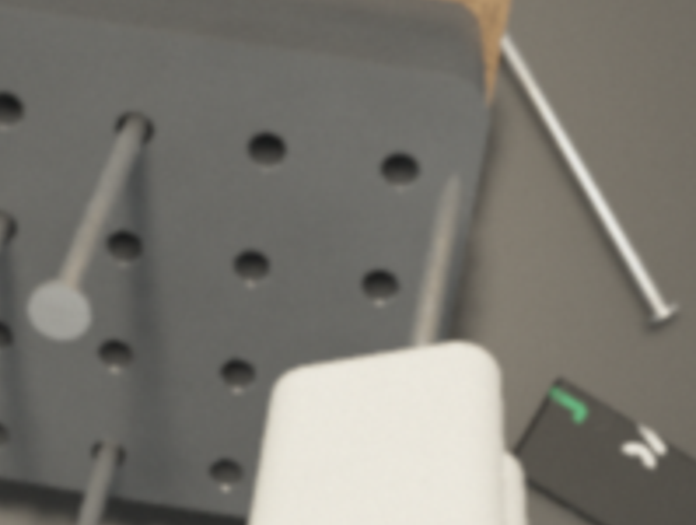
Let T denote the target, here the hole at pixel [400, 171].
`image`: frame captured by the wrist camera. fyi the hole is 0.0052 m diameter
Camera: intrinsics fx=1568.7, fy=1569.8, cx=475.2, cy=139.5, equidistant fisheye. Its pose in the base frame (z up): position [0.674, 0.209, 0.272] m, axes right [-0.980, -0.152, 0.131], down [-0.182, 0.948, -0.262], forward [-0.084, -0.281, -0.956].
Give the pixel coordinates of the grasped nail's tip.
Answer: (455, 175)

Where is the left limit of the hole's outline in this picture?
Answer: (381, 171)

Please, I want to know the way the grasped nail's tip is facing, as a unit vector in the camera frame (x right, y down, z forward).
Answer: [0.09, -0.51, 0.86]

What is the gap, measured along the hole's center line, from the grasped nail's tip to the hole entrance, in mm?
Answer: 6.7

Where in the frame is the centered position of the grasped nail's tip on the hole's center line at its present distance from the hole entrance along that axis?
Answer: (399, 193)

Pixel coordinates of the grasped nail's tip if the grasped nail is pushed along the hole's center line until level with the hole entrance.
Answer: (455, 153)

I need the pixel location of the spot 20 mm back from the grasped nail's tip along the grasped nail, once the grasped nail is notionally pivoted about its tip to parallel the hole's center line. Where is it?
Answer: (457, 248)

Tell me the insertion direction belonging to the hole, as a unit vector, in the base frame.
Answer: [0.02, -0.64, -0.77]

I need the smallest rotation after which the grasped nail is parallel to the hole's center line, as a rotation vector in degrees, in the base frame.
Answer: [8, -4, 4]

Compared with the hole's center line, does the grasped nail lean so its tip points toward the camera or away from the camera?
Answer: Toward

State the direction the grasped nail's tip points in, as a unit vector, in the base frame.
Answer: [-0.07, -0.74, -0.67]

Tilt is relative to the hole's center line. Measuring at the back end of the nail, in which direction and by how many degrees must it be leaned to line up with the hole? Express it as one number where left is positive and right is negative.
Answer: -6°

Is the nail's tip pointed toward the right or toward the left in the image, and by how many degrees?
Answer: Toward the right, 6°

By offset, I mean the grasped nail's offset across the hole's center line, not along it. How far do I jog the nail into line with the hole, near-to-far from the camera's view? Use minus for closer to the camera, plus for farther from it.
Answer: +2.7 mm

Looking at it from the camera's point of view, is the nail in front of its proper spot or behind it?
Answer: front

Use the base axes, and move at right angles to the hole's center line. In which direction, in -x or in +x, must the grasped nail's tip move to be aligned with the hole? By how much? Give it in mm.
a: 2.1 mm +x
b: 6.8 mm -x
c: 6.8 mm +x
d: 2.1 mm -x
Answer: c

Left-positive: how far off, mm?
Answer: -7.4 mm
